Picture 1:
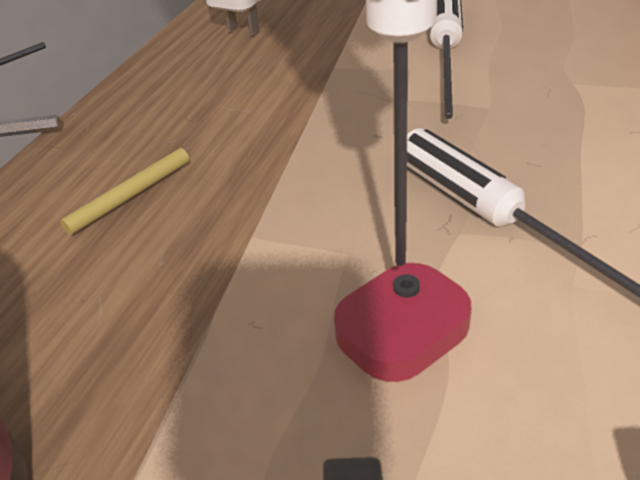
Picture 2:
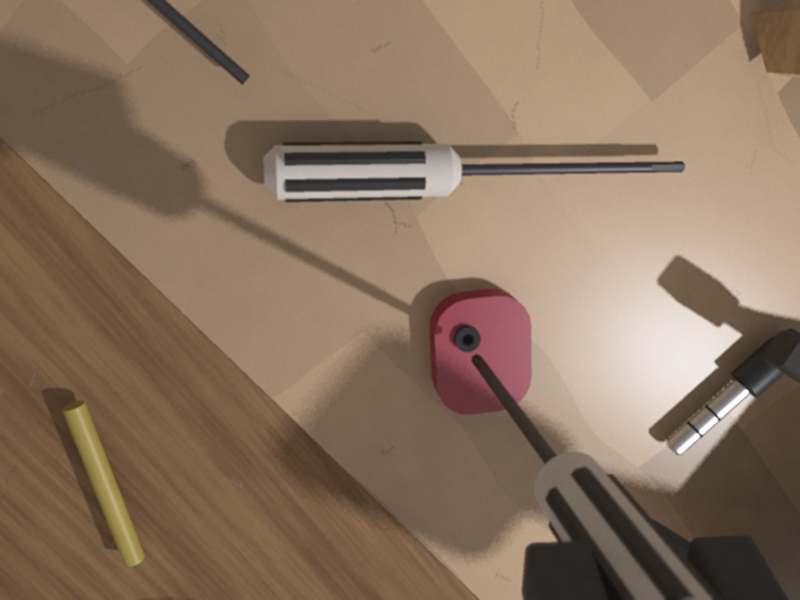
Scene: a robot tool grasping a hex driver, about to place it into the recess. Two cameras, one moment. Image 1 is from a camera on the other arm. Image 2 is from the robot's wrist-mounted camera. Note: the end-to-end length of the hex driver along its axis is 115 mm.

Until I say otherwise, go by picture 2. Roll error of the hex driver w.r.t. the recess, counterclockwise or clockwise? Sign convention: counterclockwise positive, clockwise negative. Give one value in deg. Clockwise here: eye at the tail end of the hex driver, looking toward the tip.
-1
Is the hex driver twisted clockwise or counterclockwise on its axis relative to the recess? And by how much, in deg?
1° clockwise
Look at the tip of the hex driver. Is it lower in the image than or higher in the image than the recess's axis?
Lower
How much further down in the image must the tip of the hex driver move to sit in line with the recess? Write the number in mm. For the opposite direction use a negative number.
-2.1
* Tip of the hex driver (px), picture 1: (400, 262)
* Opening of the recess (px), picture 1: (406, 283)
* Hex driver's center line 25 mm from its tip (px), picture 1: (400, 187)
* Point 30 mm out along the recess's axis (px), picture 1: (407, 197)
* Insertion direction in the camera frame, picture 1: [0.07, 0.75, 0.66]
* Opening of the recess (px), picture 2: (468, 340)
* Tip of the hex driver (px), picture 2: (476, 358)
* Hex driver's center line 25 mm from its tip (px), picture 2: (503, 395)
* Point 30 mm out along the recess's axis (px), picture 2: (499, 380)
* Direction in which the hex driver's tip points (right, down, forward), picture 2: [-0.17, -0.28, 0.94]
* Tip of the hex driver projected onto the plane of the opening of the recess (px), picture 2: (467, 347)
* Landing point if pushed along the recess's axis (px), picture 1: (400, 286)
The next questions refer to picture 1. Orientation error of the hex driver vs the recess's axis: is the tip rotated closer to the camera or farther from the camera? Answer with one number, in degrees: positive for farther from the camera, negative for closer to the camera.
0
